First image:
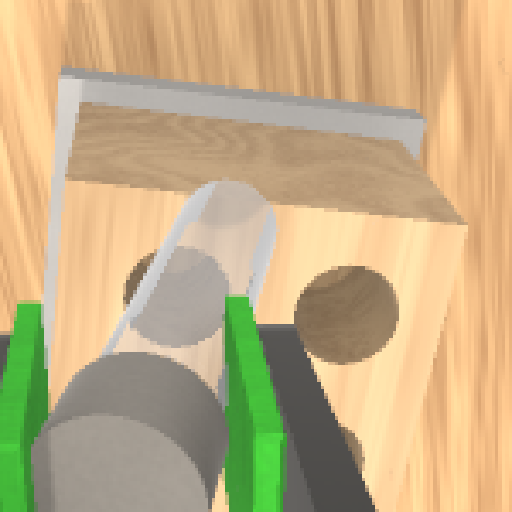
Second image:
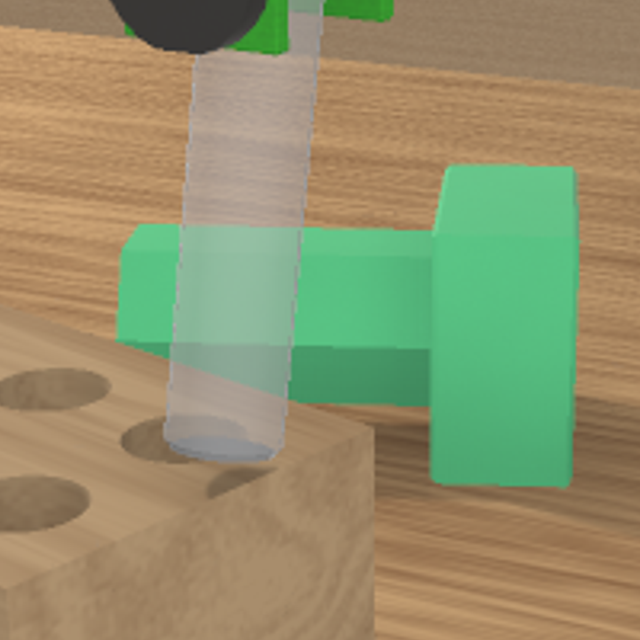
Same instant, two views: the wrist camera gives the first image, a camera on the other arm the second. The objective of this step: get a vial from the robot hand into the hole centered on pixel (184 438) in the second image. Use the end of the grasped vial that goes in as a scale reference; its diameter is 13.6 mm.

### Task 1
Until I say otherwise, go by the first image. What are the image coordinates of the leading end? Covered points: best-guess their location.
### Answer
(228, 227)

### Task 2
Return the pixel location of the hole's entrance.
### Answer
(177, 298)

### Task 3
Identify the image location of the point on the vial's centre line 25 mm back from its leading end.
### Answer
(200, 294)

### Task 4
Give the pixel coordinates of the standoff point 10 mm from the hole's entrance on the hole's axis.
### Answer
(179, 324)

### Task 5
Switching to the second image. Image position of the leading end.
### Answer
(223, 449)

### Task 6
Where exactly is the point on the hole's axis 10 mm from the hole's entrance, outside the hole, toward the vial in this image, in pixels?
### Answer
(180, 361)

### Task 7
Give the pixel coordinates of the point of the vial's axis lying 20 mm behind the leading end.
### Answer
(237, 278)

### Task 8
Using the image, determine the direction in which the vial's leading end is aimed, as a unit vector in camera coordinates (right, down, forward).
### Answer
[-0.11, 0.97, 0.20]

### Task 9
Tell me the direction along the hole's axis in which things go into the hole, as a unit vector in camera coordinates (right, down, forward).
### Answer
[-0.01, 0.93, 0.37]

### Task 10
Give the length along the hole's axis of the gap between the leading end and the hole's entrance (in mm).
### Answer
4

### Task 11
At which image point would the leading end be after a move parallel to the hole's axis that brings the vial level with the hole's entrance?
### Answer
(224, 478)

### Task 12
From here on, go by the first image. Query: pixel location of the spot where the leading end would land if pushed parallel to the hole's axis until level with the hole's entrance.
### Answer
(226, 218)

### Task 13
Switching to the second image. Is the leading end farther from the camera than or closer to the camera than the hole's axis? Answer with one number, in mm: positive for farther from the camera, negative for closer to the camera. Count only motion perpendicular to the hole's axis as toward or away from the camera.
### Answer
-13

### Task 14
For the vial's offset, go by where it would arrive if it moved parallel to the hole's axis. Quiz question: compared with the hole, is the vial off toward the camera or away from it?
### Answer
Toward it

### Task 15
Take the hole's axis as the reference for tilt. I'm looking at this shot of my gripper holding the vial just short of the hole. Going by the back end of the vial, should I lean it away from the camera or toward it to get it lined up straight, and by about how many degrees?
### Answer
Toward the camera, 9°

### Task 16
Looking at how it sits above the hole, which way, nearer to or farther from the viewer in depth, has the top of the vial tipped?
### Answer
Away from the viewer

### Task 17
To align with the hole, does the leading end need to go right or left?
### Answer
Left
